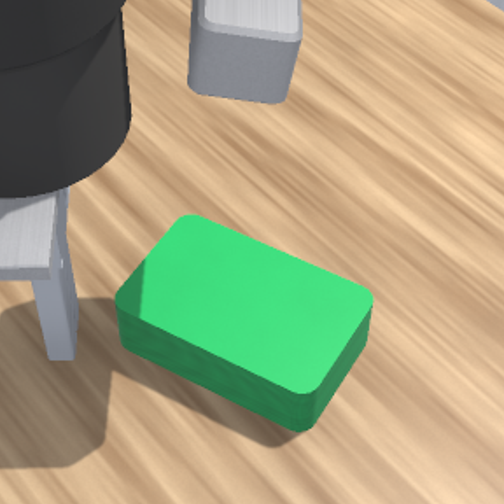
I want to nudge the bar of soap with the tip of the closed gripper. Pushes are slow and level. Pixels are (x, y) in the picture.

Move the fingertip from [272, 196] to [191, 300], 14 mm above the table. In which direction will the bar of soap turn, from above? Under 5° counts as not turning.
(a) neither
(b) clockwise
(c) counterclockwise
c
